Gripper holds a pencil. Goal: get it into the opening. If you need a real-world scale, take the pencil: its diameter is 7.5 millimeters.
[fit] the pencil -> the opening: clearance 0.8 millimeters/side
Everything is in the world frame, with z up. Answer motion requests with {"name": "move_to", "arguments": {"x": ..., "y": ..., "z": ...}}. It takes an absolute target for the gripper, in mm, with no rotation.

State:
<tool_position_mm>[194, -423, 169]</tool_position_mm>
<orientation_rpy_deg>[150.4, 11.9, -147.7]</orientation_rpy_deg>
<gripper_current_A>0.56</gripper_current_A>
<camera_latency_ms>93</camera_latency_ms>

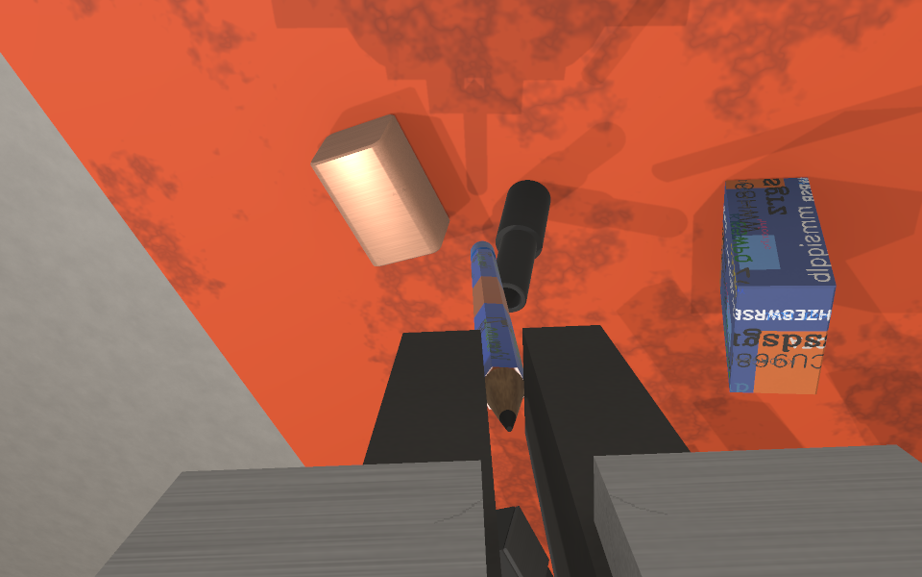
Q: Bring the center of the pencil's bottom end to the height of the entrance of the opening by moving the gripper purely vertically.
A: {"name": "move_to", "arguments": {"x": 194, "y": -423, "z": 167}}
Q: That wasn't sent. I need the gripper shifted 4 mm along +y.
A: {"name": "move_to", "arguments": {"x": 194, "y": -419, "z": 169}}
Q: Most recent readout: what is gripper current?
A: 0.56 A
